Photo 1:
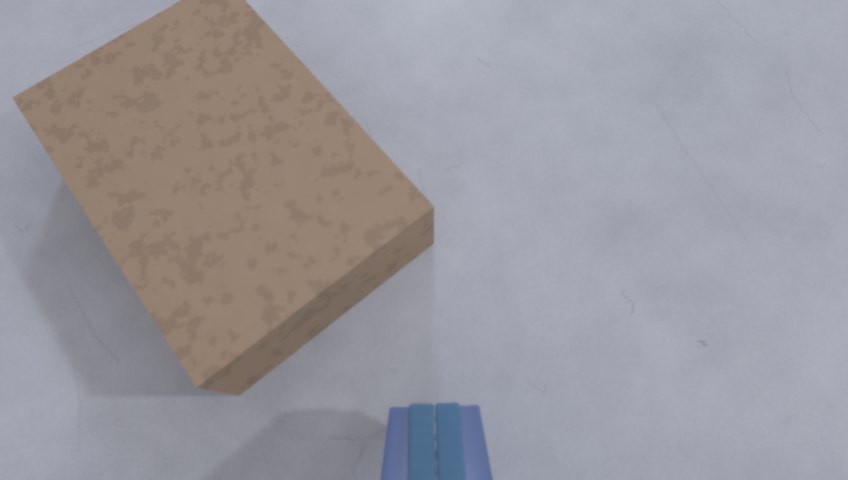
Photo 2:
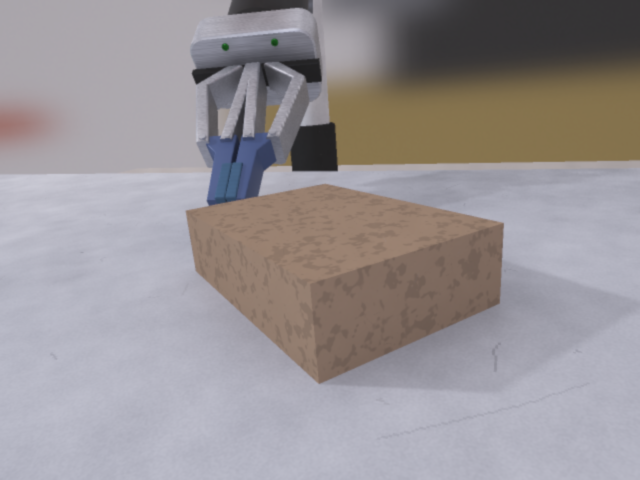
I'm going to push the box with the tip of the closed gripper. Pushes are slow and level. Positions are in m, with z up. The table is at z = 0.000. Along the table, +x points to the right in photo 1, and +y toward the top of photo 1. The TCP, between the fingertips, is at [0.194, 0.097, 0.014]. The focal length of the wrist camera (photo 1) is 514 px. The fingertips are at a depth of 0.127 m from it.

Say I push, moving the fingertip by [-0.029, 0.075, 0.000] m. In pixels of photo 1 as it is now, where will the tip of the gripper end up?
[336, 164]

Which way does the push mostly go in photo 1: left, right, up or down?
up

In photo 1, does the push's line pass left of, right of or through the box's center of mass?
Right of it

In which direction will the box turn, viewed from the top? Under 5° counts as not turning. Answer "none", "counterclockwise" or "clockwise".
counterclockwise
